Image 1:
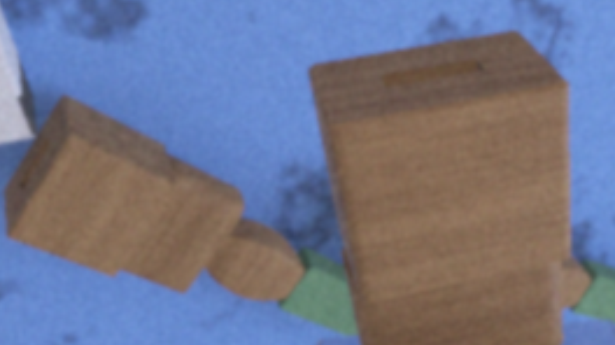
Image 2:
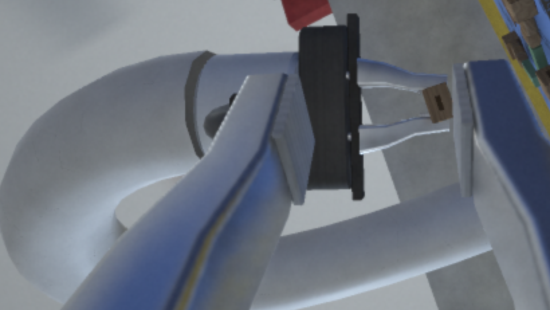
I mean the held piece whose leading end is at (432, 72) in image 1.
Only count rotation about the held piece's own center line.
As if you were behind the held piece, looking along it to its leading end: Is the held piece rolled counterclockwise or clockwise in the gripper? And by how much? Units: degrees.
17° clockwise
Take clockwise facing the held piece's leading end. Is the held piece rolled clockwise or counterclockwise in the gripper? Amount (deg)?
17° counterclockwise
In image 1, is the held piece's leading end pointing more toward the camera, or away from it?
Toward
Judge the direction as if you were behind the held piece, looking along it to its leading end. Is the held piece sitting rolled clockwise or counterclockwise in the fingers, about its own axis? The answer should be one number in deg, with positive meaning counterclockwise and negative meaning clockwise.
-17
